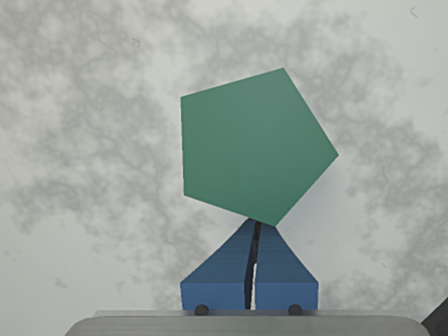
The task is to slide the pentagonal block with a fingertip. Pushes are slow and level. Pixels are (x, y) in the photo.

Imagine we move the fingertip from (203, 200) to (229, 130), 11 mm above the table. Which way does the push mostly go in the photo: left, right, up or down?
up

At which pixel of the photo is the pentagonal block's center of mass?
(255, 139)

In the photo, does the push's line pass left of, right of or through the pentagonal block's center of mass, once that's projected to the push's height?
Left of it

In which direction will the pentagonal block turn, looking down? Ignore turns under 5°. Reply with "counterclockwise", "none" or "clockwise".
clockwise
